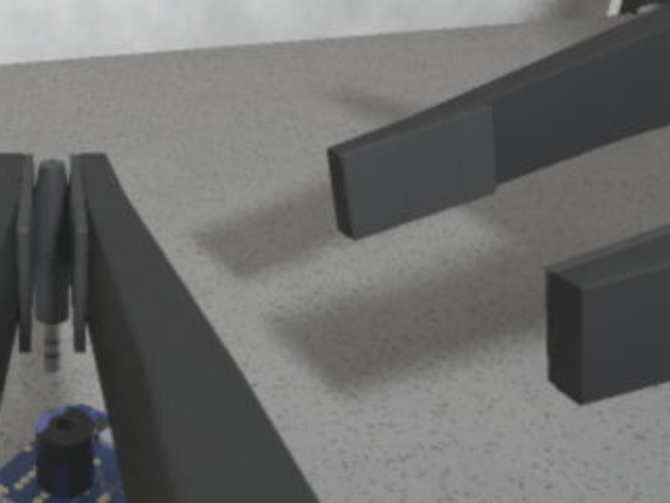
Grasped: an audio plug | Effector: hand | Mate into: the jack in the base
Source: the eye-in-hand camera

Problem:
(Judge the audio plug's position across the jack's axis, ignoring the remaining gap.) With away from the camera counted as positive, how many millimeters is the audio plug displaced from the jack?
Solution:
3.8 mm
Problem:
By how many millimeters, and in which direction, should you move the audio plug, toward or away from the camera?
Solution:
3.8 mm toward the camera
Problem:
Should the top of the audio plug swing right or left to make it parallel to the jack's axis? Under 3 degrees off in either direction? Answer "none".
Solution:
none
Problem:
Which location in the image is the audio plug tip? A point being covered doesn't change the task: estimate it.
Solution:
(52, 370)
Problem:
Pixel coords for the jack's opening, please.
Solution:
(65, 424)
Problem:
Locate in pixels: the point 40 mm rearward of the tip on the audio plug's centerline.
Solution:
(52, 203)
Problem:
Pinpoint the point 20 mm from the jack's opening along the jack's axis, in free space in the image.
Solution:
(65, 348)
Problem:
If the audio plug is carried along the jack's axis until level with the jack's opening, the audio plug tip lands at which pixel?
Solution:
(52, 413)
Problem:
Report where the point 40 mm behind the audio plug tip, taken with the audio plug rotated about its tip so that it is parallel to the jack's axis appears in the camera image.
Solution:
(52, 203)
